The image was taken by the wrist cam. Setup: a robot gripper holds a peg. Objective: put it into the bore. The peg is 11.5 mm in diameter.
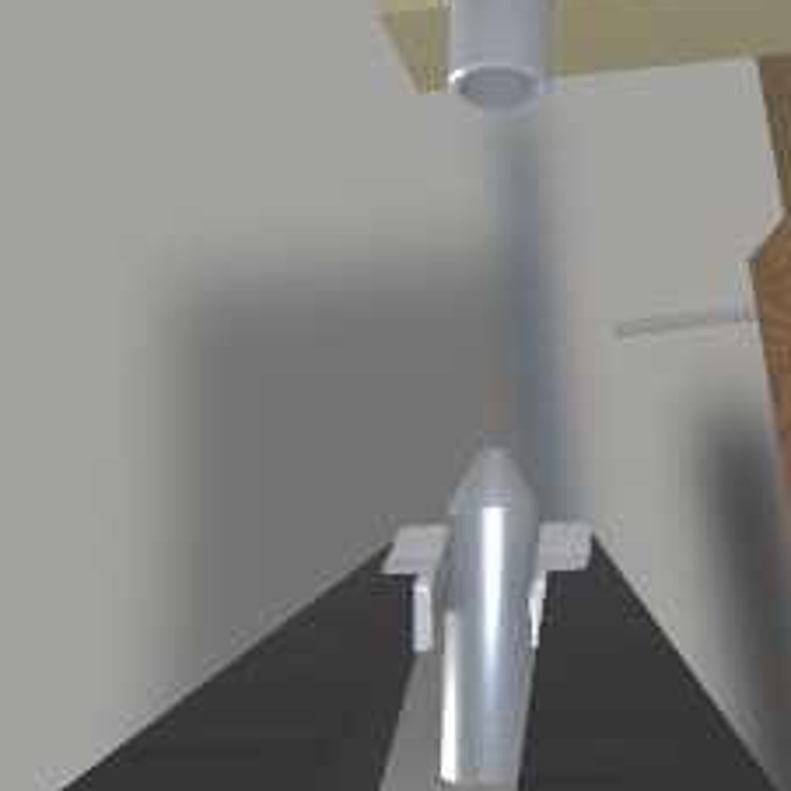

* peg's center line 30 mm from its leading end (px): (489,707)
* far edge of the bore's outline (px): (499,109)
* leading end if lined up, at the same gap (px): (498,451)
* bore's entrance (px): (499,89)
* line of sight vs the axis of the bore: 60°
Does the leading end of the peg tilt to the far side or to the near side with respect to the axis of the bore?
near side
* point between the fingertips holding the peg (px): (495,552)
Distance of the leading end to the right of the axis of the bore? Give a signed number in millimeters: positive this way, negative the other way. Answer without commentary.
-0.6
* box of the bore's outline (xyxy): [458, 68, 541, 109]
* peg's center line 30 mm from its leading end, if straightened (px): (492,714)
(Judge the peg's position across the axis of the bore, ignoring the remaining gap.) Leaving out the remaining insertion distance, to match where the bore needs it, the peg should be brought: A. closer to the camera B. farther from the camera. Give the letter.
B
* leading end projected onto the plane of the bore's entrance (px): (496,81)
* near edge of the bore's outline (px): (500,68)
